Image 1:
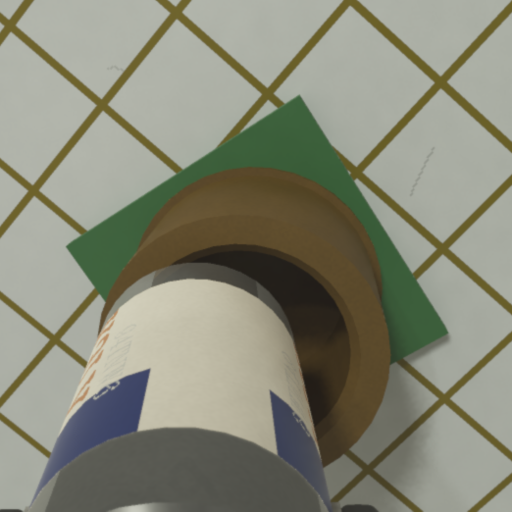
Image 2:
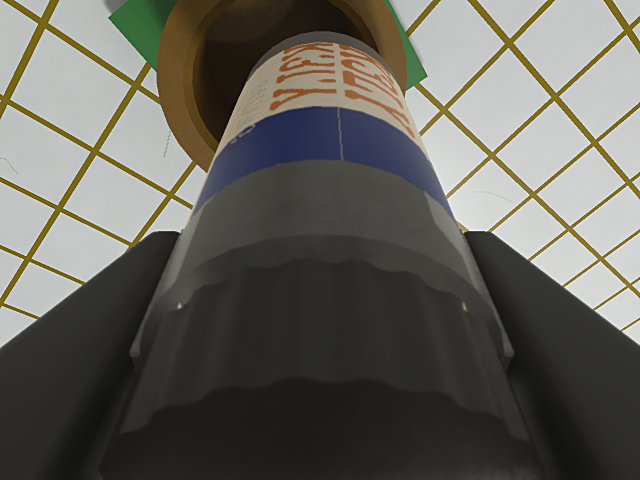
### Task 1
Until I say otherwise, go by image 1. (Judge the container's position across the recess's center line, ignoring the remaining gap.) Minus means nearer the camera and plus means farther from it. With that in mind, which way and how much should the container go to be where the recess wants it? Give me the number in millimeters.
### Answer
+2 mm
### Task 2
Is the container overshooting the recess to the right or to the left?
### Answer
left
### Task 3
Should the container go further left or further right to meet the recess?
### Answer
right
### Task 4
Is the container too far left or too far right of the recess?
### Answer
left
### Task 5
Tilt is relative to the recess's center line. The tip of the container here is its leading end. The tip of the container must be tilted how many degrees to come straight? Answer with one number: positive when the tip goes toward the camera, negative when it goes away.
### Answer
+2°
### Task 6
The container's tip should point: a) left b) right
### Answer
b
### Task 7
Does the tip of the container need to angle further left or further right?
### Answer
Further right
